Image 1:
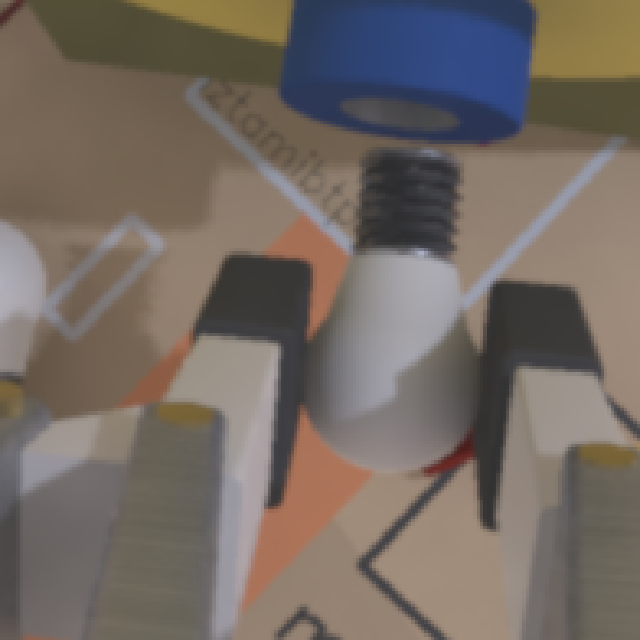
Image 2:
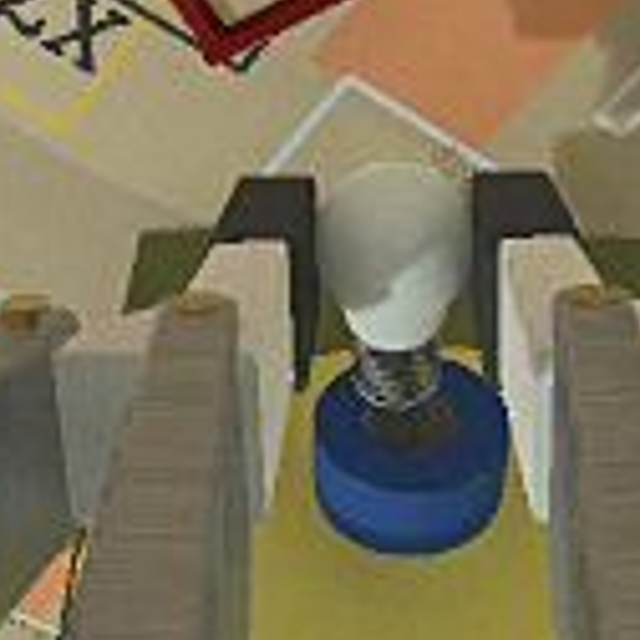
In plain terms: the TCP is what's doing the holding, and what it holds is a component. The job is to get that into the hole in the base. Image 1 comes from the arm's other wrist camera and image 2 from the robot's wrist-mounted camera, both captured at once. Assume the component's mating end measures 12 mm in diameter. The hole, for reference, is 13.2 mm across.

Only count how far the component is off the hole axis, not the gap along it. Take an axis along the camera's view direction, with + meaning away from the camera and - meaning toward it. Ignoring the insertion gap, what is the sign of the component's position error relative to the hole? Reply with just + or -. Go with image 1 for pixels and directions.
+
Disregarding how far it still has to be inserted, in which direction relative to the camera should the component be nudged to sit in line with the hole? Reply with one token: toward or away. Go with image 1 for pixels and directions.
toward
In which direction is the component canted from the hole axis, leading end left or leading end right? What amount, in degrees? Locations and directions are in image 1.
Left, 2 deg
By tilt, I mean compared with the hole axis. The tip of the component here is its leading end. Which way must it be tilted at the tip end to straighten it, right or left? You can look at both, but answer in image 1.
right
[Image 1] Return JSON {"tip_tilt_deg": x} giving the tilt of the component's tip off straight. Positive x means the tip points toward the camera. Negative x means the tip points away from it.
{"tip_tilt_deg": -4}
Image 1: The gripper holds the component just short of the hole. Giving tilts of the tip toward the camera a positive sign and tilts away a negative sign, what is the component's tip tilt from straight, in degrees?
-4°
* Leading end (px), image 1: (413, 160)
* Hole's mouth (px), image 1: (399, 114)
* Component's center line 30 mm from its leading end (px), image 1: (386, 429)
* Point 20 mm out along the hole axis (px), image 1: (374, 295)
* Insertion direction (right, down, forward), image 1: [0.13, -0.98, 0.15]
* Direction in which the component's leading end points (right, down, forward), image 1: [0.09, -0.97, 0.22]
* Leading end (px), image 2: (396, 377)
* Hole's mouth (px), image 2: (411, 419)
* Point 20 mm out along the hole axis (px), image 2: (417, 308)
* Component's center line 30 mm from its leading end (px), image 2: (393, 210)
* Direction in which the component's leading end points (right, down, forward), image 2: [0.00, 0.72, 0.69]
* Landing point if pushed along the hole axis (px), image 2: (395, 398)
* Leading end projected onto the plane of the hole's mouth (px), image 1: (417, 125)
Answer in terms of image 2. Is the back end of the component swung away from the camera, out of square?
No
